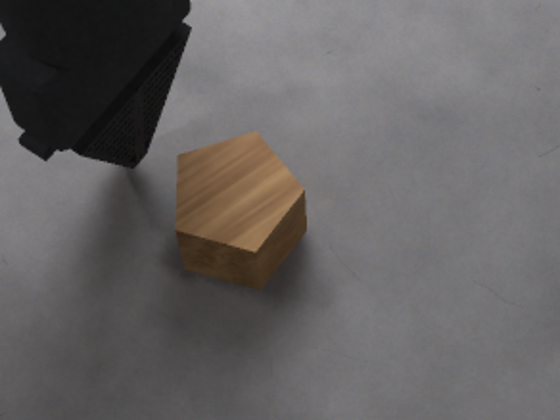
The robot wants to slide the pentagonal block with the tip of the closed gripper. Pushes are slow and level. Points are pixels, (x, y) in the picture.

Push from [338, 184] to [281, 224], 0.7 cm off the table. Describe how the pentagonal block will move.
It slides, and turns clockwise by about 25° (seen from above).
